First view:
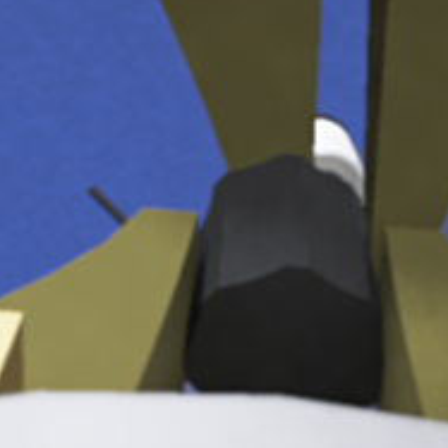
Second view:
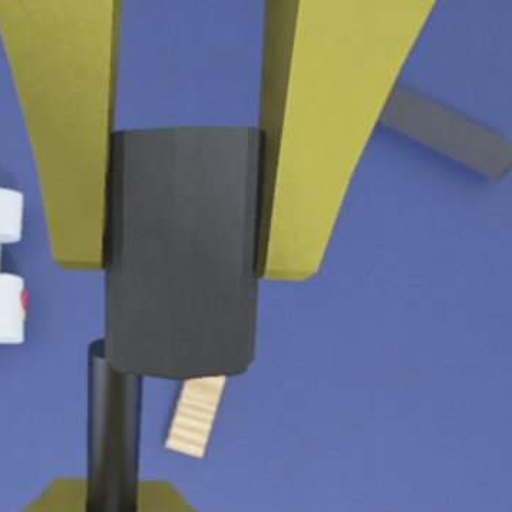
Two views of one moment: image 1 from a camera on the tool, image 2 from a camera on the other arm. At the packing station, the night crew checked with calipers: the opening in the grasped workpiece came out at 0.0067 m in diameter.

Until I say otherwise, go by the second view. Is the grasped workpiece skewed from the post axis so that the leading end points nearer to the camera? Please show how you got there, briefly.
If it were straight, the grasped workpiece would be seen about 65° from end-on
It's seen about 78° from end-on
Its tail end leans 78 - 65 = 13° further from the camera, so its leading end points nearer to the camera
Answer: Yes
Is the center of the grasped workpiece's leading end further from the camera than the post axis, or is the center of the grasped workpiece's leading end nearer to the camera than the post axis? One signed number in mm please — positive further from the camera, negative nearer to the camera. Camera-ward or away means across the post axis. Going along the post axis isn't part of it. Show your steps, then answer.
The second view: leading end at x=178, y=363, post at x=116, y=348
The first view: leading end at x=282, y=231, post at x=350, y=309
Let g be the gap along the axis, d the offset away from the second view's camera, and s the offset to the right in the second view
s ≈ 6.7 mm
In the second view it looks -1.4 mm out along the axis: 0.91 g + 0.42 d - 0.02 s = -1.4
In the first view it looks -7.8 mm out along the axis: 0.26 g + 0.93 d - 0.27 s = -7.8
Solving: g = 1.8 mm, d = -6.9 mm
Answer: -6.9
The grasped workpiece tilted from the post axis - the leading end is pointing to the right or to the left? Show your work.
Leading end at x=178, y=363
20 mm back along its center line: x=184, y=159
If it were straight, that would be at x=192, y=163
The difference has a component of 6.5 px to the left
At about 10.88 px/mm, that's 6.5 / 10.88 = 0.6 mm
Its tail end leans asin(0.6 / 20) = 2° that way, so its leading end points to the right
Answer: Right
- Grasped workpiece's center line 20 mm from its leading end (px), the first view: x=286, y=343
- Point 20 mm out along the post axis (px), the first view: x=364, y=376
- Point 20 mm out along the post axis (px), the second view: x=121, y=166
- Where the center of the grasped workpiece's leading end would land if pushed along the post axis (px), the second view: x=177, y=379
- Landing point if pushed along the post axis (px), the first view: x=282, y=228
